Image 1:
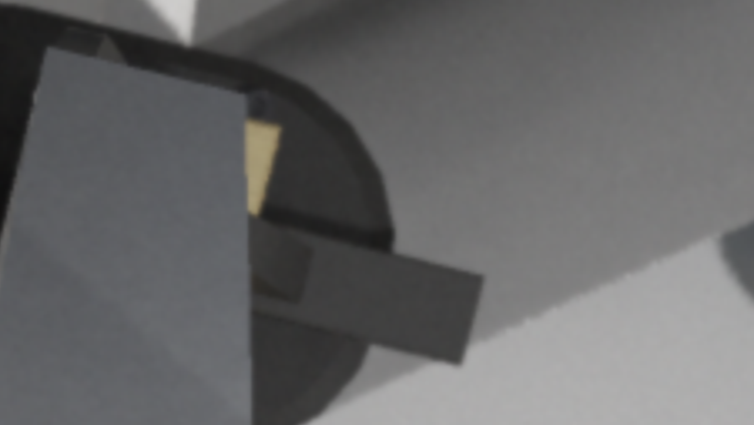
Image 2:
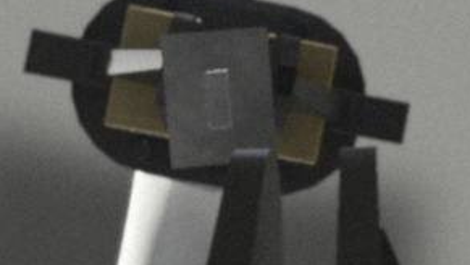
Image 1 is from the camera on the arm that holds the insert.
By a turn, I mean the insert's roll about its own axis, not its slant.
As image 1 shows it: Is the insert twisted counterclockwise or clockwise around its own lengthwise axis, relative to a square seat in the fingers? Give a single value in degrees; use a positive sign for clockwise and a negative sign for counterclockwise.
16.0
